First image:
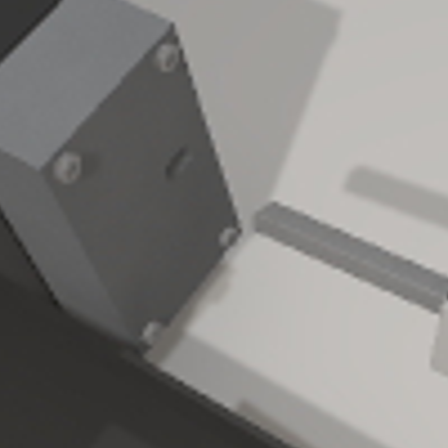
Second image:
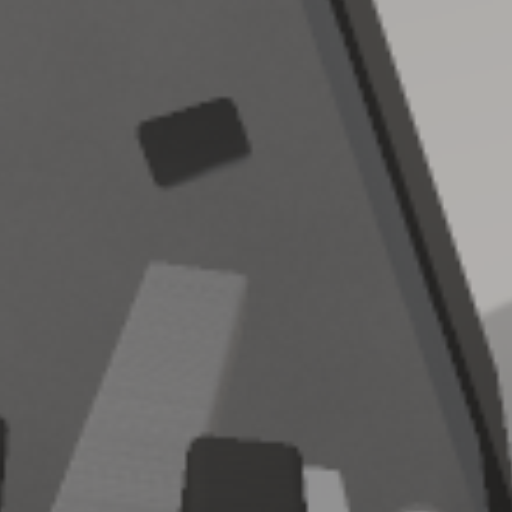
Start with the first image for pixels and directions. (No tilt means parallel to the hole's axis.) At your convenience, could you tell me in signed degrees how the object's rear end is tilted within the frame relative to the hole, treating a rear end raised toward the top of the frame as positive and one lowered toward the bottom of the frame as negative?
+3°
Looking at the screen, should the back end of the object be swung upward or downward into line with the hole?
downward
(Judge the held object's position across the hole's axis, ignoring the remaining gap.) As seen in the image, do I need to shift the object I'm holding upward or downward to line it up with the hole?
upward
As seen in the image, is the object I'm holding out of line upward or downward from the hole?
downward
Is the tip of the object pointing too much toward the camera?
No
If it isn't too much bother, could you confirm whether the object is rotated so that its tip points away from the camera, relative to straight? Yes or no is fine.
Yes
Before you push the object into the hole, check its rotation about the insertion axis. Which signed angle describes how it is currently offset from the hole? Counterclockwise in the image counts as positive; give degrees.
-26°
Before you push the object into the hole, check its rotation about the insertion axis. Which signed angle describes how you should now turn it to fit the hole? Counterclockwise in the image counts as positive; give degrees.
+26°
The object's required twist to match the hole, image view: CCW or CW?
CCW
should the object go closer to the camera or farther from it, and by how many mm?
closer to the camera, 3.3 mm
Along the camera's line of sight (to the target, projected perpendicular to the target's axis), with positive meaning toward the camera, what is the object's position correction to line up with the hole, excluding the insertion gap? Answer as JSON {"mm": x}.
{"mm": 3.3}
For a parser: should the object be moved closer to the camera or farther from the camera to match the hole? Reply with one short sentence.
It should be moved closer to the camera.
